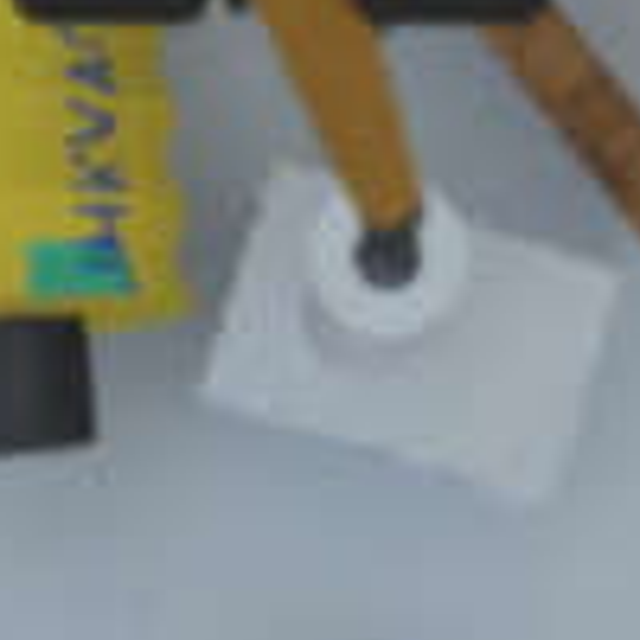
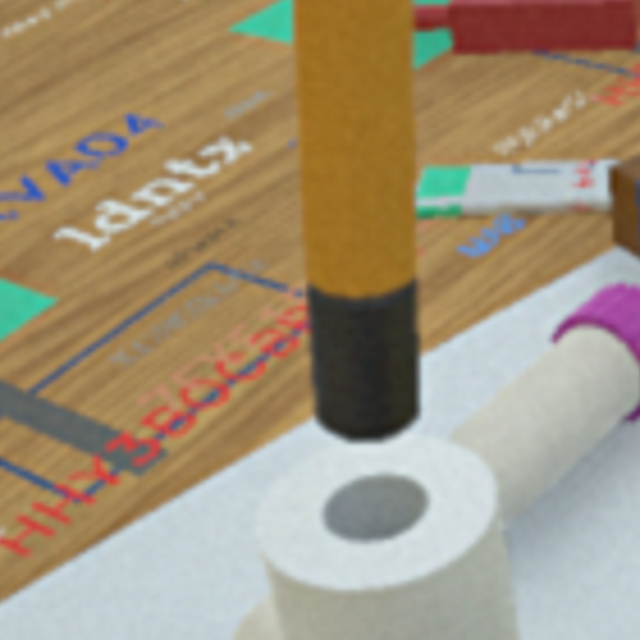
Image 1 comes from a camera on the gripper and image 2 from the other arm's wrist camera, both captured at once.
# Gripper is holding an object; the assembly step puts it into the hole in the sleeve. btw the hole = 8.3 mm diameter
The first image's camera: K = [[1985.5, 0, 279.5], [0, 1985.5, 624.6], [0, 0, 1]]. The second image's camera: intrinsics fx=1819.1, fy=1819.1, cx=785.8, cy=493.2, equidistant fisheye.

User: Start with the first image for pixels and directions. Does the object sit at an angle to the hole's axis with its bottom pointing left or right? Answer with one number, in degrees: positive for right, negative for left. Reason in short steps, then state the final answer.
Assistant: Bottom at [392, 211]
50 mm back along its center line: [354, 111]
If it were straight, that would be at [425, 108]
The difference has a component of 70.6 px left
At about 11.42 px/mm, that's 70.6 / 11.42 = 6.2 mm
Its upper end leans asin(6.2 / 50) = 7° that way, so its bottom points right
Answer: 7
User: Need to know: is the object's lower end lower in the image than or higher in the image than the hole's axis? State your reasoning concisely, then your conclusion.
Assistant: Bottom at [392, 211], hole at [388, 256]
Gap along the axis ≈ 10.0 mm
Pushed straight in, it lands at [388, 227]
Its miss has a component of 29.0 px up in the image
Scale that way ≈ 8.54 px/mm
Offset = 29.0 / 8.54 = 3.4 mm
Answer: higher
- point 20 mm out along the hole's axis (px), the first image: [398, 226]
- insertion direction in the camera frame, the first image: [0.00, -0.03, 1.00]
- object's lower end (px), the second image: [368, 422]
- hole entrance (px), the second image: [375, 507]
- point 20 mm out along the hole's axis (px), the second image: [330, 281]
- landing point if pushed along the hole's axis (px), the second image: [390, 531]
